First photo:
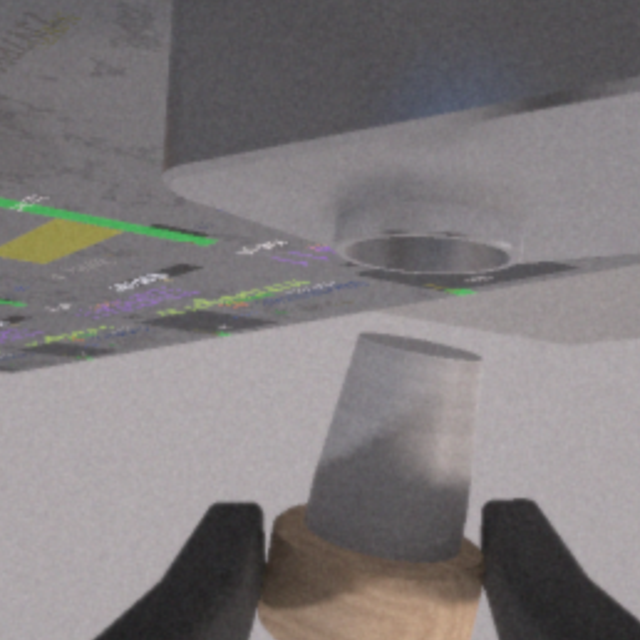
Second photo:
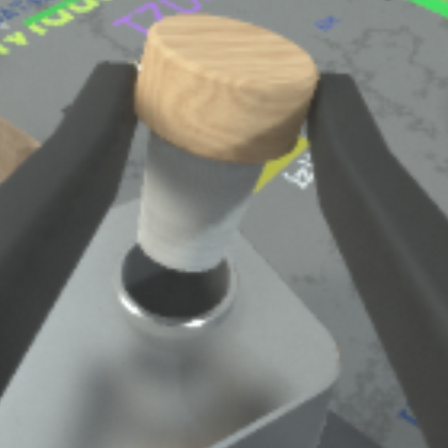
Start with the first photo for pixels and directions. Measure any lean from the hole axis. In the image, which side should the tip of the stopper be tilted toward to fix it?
Left
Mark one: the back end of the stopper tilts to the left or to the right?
left
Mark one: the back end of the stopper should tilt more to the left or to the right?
right
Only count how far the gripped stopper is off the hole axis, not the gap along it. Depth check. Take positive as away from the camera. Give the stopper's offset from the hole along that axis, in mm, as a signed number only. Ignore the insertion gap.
-4
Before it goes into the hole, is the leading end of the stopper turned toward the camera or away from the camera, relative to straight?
toward
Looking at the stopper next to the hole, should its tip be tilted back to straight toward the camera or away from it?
Its tip should be tilted back away from the camera.
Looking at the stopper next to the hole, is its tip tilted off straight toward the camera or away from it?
Its tip is tilted off toward the camera.
